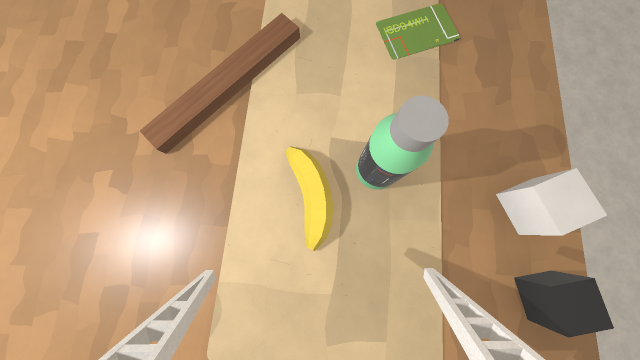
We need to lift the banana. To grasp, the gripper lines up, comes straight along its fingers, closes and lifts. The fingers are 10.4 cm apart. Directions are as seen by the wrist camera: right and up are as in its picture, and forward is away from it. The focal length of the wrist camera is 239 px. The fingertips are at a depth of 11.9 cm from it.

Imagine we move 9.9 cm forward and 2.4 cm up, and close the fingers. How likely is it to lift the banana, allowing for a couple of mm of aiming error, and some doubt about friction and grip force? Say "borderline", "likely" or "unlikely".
borderline

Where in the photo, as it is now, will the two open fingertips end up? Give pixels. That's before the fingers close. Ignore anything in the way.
(262, 205) and (377, 204)

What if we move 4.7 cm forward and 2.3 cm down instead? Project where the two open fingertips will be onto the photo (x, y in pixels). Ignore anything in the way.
(244, 280) and (394, 279)

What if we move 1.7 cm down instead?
(214, 309) and (424, 307)

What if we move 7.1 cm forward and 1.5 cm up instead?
(254, 220) and (385, 218)

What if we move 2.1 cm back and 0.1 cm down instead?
(191, 296) and (446, 294)

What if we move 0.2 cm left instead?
(210, 274) and (420, 272)

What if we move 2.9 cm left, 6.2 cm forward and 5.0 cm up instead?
(212, 176) and (350, 174)

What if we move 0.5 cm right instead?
(223, 274) and (433, 272)
